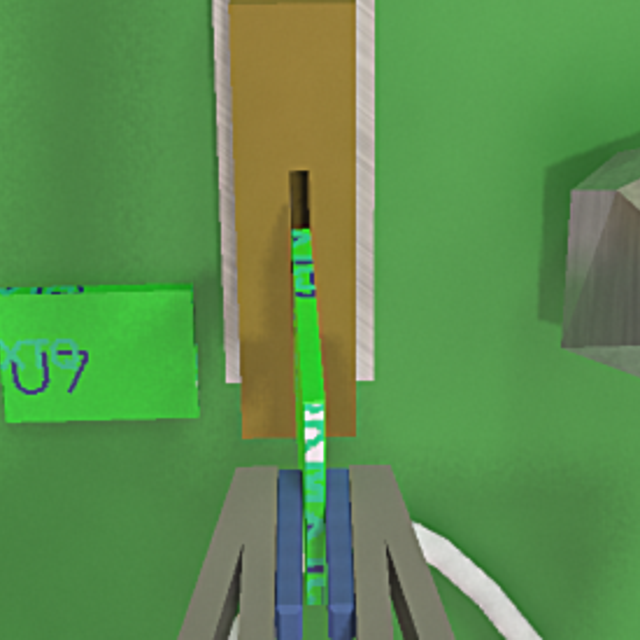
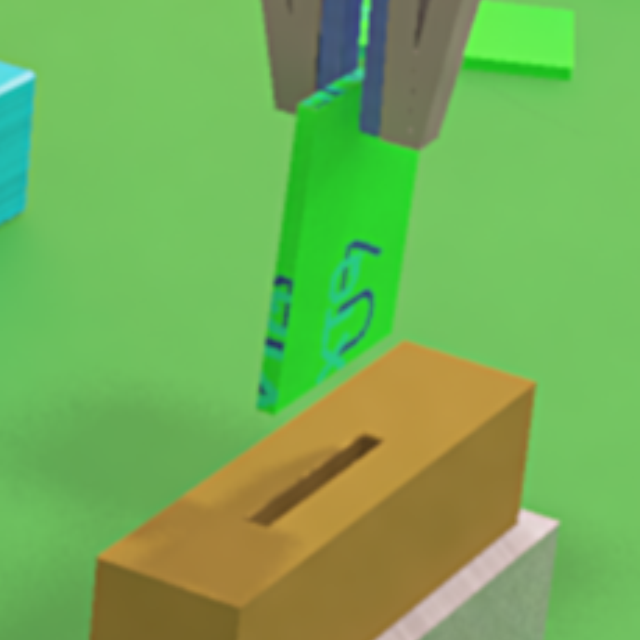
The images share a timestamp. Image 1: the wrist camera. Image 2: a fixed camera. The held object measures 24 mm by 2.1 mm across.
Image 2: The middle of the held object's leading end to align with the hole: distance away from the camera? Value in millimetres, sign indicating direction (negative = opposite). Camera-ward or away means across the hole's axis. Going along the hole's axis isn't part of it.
1.0
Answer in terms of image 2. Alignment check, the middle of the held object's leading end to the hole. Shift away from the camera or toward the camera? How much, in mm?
away, 1.0 mm
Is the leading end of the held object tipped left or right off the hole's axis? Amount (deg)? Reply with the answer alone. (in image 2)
left, 2°
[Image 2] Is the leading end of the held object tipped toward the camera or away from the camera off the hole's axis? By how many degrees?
away, 1°
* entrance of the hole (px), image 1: (300,256)
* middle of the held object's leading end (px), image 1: (302,316)
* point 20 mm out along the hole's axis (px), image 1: (300,348)
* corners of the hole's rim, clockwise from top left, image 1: (289,171), (308,171), (310,336), (292,337)
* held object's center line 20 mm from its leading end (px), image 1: (309,425)
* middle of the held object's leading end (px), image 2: (325,371)
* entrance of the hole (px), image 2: (316,478)
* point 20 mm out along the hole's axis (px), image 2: (336,294)
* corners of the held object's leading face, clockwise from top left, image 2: (255,410), (373,328), (391,334), (274,417)
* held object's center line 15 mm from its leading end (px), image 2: (345,232)
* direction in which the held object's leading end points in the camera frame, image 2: [-0.11, 0.91, 0.41]
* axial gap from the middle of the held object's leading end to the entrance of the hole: 12.1 mm
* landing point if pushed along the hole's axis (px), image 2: (313,482)
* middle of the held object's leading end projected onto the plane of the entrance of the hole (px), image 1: (302,263)
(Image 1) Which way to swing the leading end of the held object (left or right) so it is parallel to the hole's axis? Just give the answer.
right
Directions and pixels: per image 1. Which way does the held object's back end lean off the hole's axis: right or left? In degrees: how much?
right, 2°
